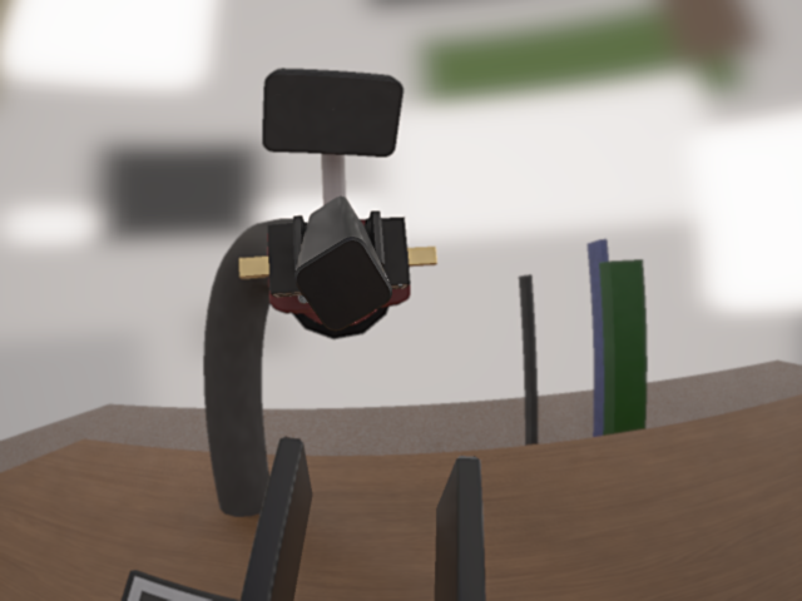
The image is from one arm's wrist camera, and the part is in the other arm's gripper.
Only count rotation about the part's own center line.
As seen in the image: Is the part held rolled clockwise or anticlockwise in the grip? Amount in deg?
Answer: Anticlockwise, 28 deg
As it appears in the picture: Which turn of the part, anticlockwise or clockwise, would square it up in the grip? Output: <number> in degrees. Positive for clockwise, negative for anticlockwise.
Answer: 28
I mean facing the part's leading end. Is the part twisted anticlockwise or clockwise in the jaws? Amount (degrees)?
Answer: Anticlockwise, 28 deg
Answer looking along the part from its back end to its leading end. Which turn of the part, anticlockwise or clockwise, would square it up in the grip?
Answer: Anticlockwise
